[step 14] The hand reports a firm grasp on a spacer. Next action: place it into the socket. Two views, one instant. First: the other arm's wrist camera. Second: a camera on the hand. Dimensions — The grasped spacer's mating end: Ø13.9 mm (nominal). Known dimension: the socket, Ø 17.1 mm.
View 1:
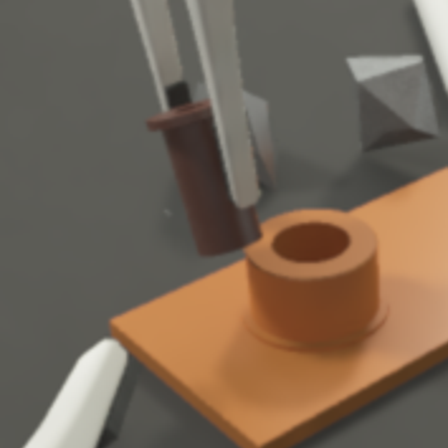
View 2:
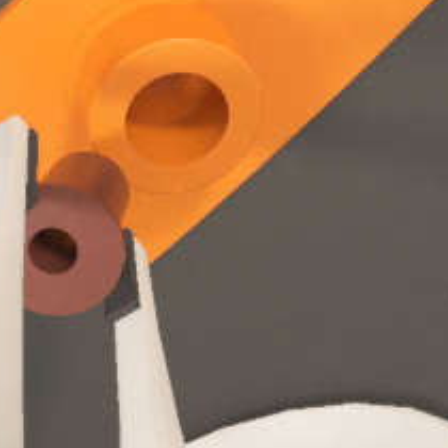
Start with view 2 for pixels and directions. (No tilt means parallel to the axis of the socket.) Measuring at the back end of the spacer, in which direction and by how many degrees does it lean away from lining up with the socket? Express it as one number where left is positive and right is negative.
+10°
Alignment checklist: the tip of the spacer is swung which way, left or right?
right
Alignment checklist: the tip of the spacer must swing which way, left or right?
left
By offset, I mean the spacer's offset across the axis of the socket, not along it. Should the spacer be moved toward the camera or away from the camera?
toward the camera
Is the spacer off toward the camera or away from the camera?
away from the camera
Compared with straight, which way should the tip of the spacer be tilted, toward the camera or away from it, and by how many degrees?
Toward the camera, 19°
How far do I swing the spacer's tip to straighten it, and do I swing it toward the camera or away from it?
19°, toward the camera
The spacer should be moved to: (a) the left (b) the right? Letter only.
b
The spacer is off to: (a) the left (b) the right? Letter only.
a
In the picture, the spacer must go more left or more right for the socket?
More right
